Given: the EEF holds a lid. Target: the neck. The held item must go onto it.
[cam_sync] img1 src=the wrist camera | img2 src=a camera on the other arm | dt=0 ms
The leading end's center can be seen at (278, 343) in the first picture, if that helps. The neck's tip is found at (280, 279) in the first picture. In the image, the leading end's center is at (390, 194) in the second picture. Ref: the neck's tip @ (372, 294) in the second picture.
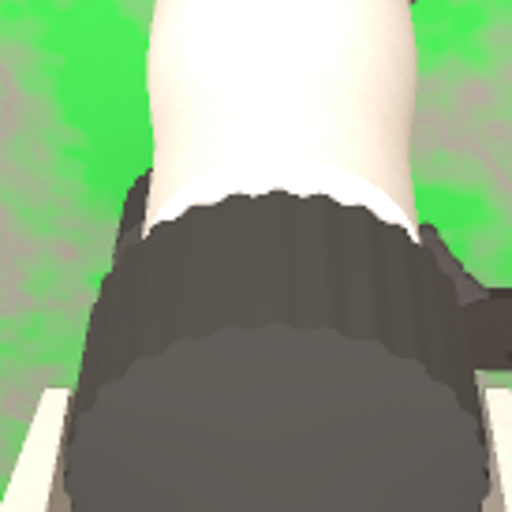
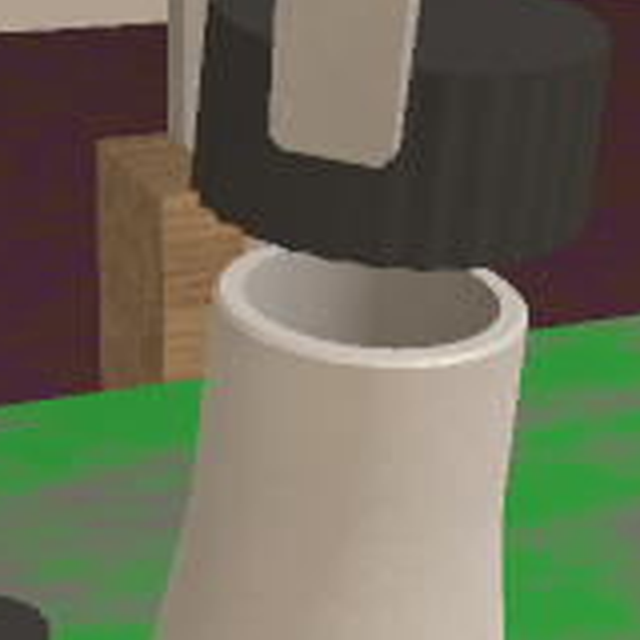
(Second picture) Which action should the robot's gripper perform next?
It's lined up and straight, so guide it straight on.
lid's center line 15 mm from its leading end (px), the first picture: (276, 468)
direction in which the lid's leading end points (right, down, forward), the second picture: [-0.14, 0.96, 0.25]
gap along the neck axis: 9.6 mm
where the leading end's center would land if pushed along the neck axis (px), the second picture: (378, 294)
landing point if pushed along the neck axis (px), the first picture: (278, 275)
